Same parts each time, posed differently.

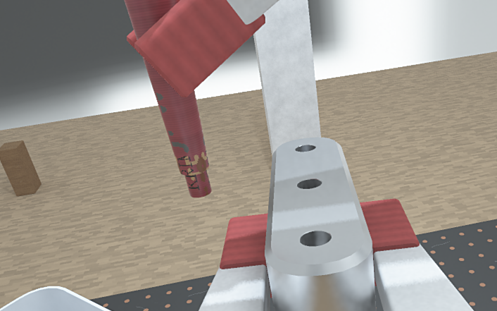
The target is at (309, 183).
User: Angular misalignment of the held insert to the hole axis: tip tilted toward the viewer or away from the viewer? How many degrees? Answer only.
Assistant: 0°
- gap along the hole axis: 0.001 m

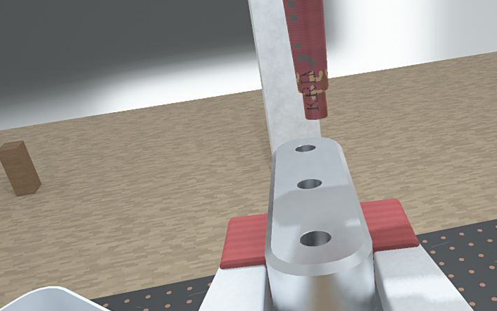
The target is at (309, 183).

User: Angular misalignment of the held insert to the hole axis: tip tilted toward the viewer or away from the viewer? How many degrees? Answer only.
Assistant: toward, 2°
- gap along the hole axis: 0.012 m

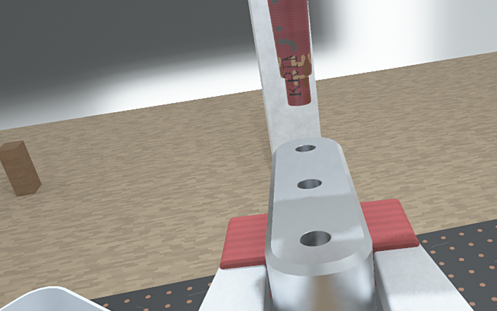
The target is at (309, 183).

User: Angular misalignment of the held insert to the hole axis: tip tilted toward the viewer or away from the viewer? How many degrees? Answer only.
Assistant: 0°
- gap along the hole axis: 0.015 m

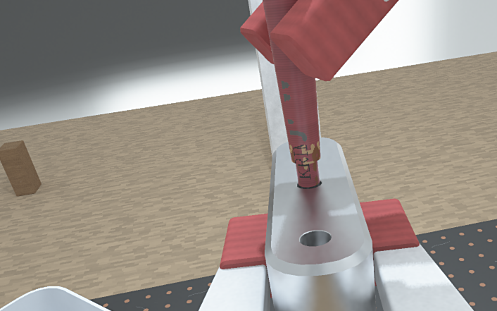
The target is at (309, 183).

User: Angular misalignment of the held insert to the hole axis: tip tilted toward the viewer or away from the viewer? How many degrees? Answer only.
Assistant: 0°
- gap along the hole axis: 0.000 m

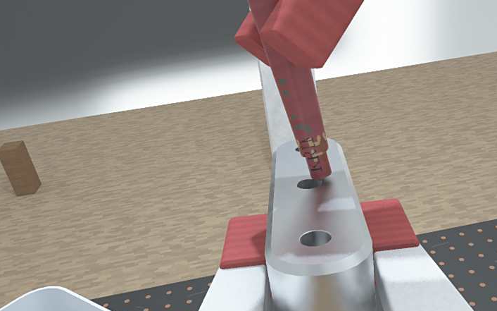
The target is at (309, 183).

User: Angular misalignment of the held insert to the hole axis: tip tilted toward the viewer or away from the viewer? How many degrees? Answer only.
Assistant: toward, 2°
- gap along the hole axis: 0.001 m

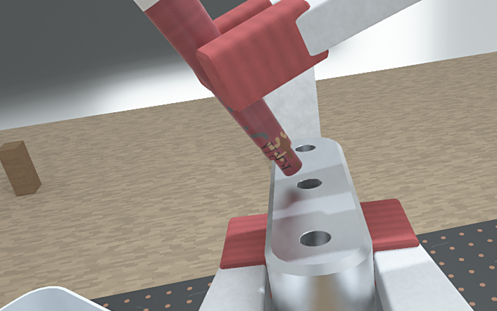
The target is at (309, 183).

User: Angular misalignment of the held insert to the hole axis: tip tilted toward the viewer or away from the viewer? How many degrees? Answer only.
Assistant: away, 8°
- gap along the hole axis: 0.002 m

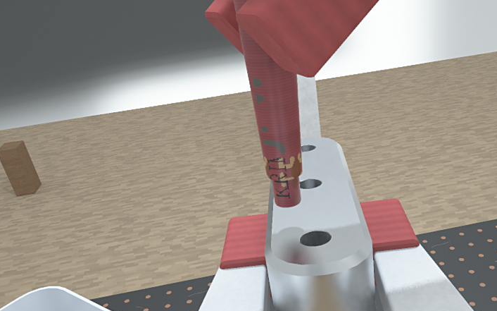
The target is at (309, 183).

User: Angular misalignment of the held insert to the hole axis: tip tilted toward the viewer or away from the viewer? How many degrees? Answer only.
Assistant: away, 2°
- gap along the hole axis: 0.004 m

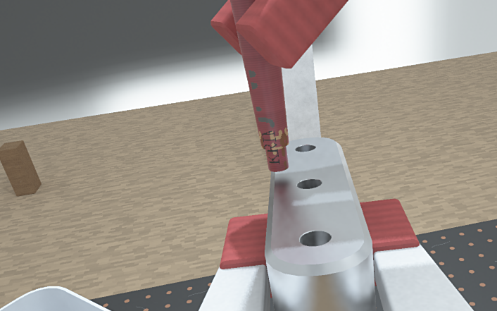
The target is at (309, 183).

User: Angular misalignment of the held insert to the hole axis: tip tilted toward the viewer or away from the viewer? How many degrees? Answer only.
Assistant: 0°
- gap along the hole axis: 0.002 m
